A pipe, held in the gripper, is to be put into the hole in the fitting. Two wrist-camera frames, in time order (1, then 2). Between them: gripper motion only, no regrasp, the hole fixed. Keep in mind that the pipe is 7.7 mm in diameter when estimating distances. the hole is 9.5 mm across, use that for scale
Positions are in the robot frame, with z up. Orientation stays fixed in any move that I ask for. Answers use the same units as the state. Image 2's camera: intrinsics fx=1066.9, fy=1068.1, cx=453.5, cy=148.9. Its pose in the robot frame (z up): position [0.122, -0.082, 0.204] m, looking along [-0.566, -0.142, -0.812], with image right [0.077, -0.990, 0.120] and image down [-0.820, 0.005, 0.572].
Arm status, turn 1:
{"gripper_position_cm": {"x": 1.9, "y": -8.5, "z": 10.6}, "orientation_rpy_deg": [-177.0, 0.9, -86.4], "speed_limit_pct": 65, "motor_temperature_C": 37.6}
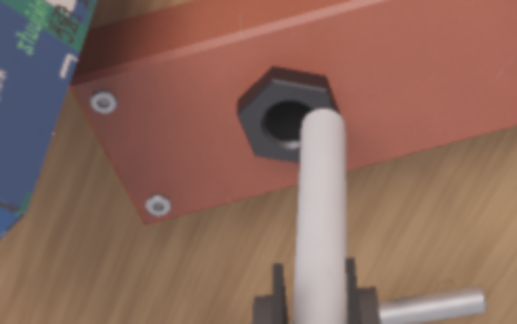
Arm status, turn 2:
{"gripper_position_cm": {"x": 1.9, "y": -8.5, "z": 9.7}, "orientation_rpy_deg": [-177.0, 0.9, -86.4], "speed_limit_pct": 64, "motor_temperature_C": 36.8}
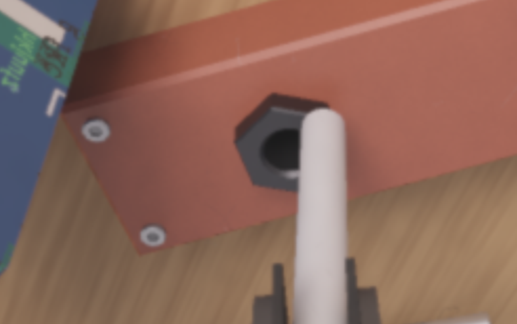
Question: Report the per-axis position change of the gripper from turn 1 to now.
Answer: {"x": 0.0, "y": 0.0, "z": -0.9}
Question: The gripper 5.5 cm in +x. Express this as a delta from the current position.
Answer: {"x": 5.5, "y": 0.0, "z": 0.0}
